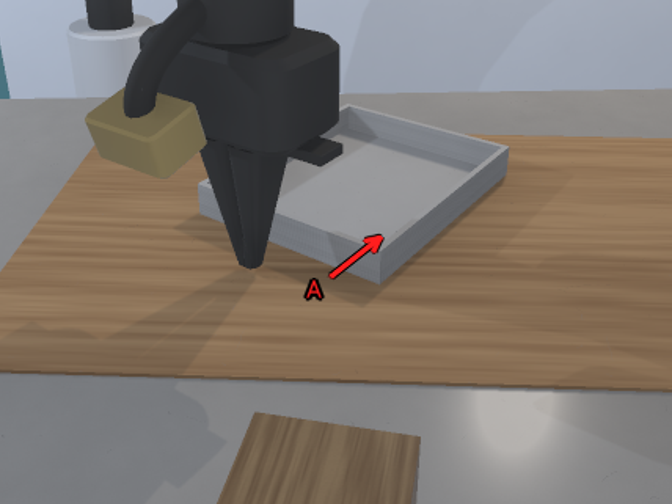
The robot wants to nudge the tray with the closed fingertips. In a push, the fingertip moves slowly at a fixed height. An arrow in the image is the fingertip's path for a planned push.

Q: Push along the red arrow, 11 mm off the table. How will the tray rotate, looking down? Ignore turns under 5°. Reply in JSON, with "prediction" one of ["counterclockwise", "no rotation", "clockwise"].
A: {"prediction": "counterclockwise"}

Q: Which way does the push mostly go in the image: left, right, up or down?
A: right

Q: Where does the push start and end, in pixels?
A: From (331, 275) to (379, 237)
